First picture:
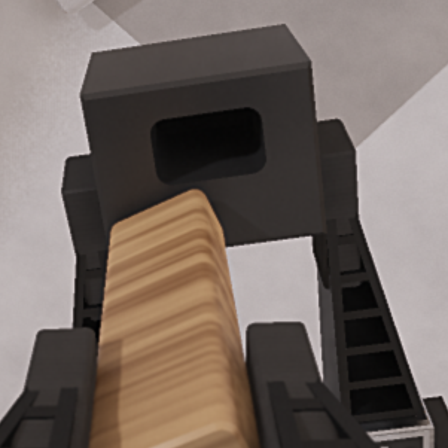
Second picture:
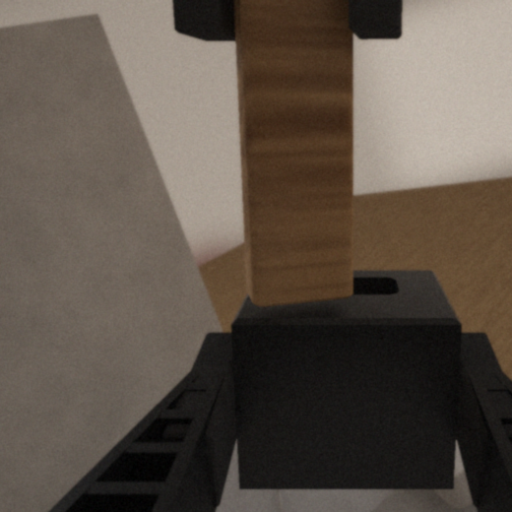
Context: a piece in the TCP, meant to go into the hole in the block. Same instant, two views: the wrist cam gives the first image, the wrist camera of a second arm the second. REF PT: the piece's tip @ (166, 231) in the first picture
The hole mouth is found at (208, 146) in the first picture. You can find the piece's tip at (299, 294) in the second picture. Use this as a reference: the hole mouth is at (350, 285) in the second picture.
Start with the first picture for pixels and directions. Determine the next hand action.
Turn the piece 17° clockwise, as seen from its back end. Move the piece 9.4 mm right and 15.3 mm closer to the camera. Then slide it straight in.
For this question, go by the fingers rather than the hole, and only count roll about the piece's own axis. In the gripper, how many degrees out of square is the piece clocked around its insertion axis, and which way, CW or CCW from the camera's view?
24° CCW
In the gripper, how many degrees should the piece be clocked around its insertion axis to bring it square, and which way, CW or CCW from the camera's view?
24° CW
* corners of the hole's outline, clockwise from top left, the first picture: (147, 121), (260, 105), (267, 171), (158, 187)
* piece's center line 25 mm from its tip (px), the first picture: (168, 292)
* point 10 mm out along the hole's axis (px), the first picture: (211, 164)
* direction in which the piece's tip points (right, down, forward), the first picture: [0.01, -0.35, 0.94]
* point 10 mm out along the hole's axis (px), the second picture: (350, 241)
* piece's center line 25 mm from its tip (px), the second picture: (296, 166)
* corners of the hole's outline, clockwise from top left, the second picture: (304, 277), (395, 277), (400, 294), (300, 294)
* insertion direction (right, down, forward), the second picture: [0.00, 0.97, 0.25]
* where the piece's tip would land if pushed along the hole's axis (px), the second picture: (299, 307)
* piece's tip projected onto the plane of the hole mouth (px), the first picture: (166, 225)
